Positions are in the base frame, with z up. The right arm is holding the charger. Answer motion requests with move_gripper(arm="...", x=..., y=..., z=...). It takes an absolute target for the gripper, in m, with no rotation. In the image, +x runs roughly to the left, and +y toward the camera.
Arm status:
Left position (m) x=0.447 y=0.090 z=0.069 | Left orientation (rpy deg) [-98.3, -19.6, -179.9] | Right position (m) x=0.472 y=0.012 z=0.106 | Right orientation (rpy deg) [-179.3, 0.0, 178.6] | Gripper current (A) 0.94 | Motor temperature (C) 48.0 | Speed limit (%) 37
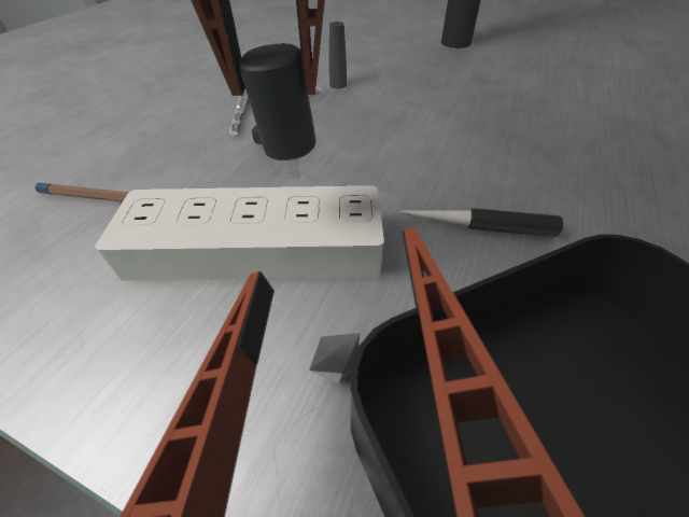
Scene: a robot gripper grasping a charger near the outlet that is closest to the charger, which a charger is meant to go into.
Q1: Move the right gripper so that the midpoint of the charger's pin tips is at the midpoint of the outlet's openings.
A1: move_gripper(arm="right", x=0.472, y=0.009, z=0.076)
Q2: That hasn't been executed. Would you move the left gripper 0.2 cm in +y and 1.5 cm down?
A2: move_gripper(arm="left", x=0.447, y=0.092, z=0.054)
